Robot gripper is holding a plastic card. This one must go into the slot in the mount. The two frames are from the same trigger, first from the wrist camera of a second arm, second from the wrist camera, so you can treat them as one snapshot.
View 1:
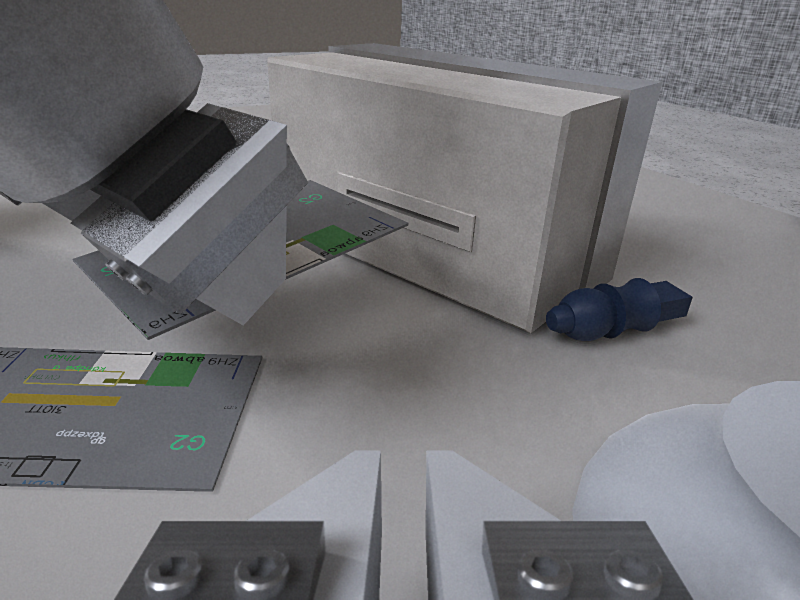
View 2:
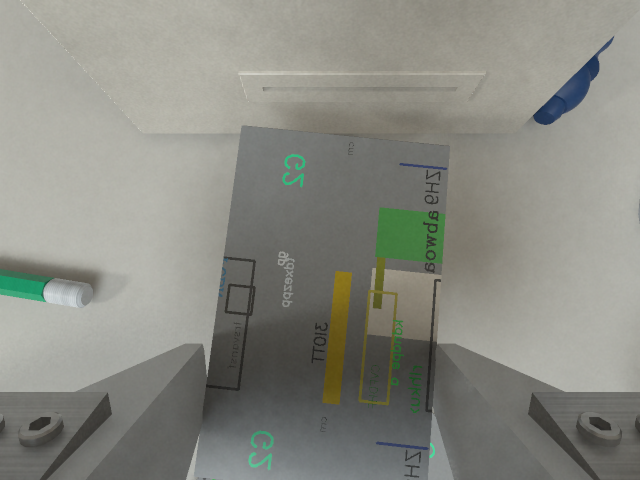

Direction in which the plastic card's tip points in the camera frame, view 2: [0.11, -0.99, 0.12]
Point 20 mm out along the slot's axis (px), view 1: (361, 223)
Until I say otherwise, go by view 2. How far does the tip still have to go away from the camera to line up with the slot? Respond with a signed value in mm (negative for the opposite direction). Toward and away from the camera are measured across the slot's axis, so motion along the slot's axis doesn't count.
7.0
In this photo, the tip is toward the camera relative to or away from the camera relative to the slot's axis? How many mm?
7.0 mm toward
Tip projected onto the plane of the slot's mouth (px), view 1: (389, 189)
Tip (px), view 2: (345, 135)
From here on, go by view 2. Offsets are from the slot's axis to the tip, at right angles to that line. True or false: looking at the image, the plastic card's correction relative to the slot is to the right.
True
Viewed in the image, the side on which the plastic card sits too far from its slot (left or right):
Left
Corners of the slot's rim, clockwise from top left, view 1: (346, 189), (458, 227), (458, 233), (346, 194)
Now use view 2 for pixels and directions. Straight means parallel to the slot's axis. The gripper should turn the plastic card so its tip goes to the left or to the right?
So the tip goes to the left.
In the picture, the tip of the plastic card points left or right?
right
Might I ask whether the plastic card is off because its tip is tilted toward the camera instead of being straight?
Yes
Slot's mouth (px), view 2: (359, 89)
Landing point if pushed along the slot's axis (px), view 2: (344, 74)
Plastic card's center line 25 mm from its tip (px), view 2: (335, 230)
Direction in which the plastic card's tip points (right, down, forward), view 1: [0.73, -0.39, 0.57]
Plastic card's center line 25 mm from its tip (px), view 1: (296, 222)
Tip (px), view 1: (355, 200)
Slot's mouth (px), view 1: (398, 209)
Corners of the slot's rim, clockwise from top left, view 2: (262, 86), (457, 86), (454, 91), (263, 91)
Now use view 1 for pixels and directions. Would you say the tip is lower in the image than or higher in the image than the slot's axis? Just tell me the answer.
Higher
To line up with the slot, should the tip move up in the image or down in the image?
Down
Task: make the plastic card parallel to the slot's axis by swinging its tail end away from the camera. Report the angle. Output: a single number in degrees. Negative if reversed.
-8
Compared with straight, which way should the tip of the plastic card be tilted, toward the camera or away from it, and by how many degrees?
Away from the camera, 8°
